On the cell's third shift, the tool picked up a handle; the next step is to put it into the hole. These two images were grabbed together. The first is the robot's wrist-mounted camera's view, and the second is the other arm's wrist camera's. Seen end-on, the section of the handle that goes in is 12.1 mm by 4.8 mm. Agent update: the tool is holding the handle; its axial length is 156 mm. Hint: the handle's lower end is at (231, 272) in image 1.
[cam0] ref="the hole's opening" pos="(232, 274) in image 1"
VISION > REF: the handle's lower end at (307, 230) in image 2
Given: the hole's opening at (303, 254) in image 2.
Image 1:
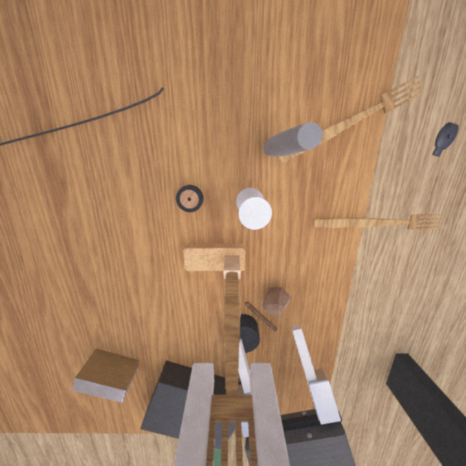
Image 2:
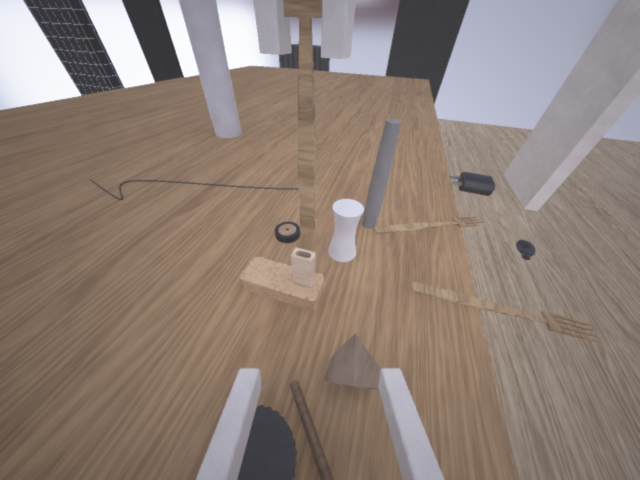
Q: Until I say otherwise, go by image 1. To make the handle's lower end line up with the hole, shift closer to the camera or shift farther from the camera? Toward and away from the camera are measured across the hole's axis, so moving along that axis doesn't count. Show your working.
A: Image 1: leading end at (231, 272), hole at (232, 274)
Image 2: leading end at (307, 230), hole at (303, 254)
Let g be the gap along the axis, d the offset away from image 1's camera, and s the offset to the right in image 1
s ≈ -0.3 mm
In image 1 it looks -1.4 mm out along the axis: 0.49 g + 0.87 d = -1.4
In image 2 it looks 18.9 mm out along the axis: 0.68 g - 0.68 d - 0.28 s = 18.9
Solving: g = 16.7 mm, d = -11.0 mm
So: farther
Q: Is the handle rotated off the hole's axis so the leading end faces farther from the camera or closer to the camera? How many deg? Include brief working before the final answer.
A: Leading end at (231, 272)
50 mm back along its center line: (231, 305)
If it were straight, that would be at (231, 305)
The difference has a component of 0.2 px closer to the camera
At about 1.12 px/mm, that's 0.2 / 1.12 = 0.2 mm
Its rear end leans asin(0.2 / 50) = 0° that way
So: 0 deg
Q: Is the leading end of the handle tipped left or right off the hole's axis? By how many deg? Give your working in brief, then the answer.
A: Leading end at (231, 272)
50 mm back along its center line: (231, 305)
If it were straight, that would be at (231, 305)
The difference has a component of 0.0 px left
At about 1.33 px/mm, that's 0.0 / 1.33 = 0.0 mm
Its rear end leans asin(0.0 / 50) = 0° that way
So: 0 deg
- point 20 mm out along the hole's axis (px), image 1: (232, 284)
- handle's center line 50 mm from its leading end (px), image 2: (306, 170)
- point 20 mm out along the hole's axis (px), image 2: (302, 235)
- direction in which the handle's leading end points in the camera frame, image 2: [-0.03, 0.73, 0.69]
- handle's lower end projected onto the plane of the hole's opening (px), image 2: (307, 245)
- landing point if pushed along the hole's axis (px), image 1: (231, 265)
